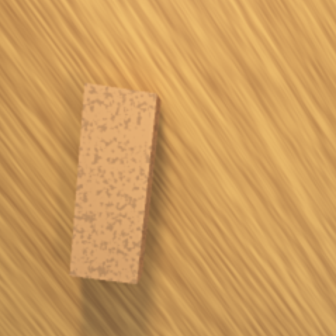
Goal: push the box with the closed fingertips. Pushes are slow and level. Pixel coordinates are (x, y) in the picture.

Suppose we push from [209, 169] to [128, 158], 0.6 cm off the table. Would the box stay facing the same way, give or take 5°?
No.
